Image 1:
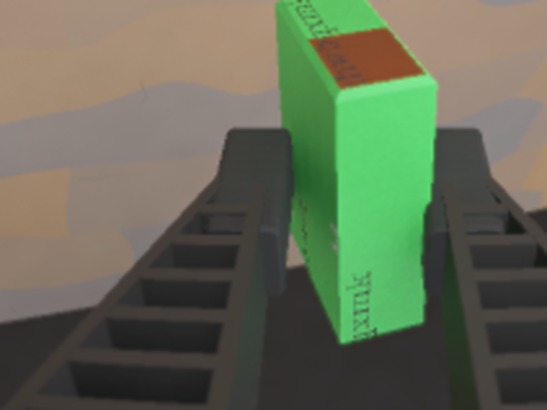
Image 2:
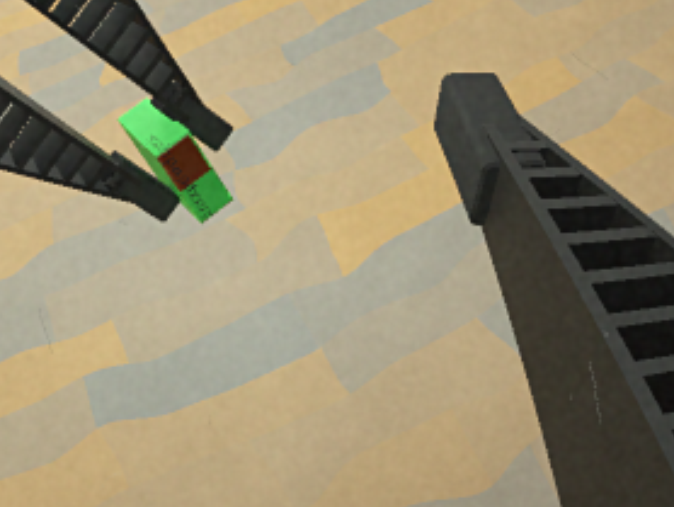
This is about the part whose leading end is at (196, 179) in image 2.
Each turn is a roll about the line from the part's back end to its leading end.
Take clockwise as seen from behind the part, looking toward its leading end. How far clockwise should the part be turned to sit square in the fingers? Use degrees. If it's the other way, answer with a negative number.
19
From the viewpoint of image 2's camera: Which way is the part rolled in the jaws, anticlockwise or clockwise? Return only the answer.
Clockwise
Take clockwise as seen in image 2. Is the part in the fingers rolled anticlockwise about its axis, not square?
No
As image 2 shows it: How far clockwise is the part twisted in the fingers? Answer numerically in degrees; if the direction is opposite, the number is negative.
19
